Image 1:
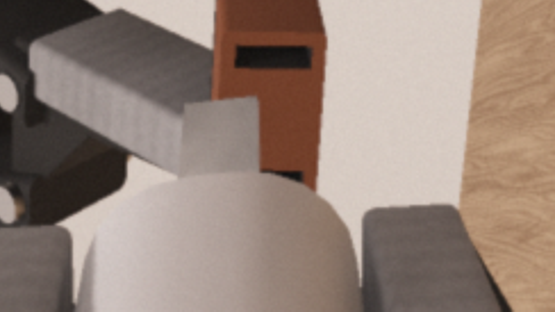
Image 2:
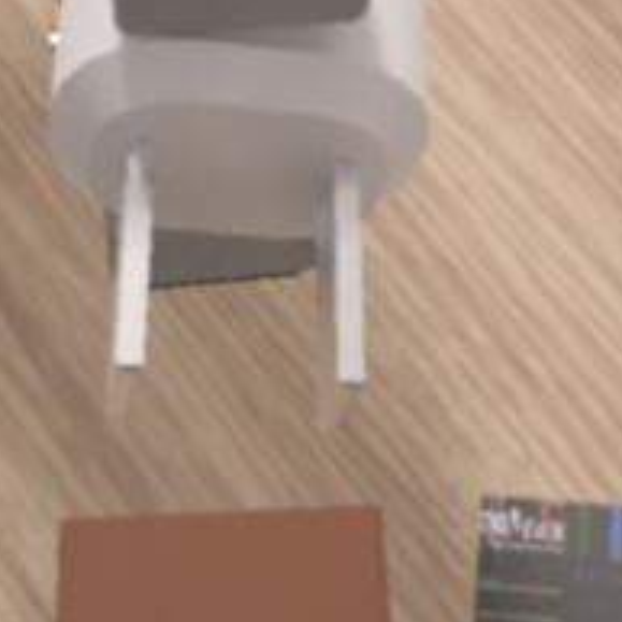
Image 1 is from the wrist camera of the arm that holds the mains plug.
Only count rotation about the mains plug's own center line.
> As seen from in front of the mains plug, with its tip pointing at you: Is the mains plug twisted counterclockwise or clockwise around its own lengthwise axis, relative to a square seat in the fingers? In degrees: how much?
Clockwise, 5.1°

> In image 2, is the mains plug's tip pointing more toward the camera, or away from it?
Toward
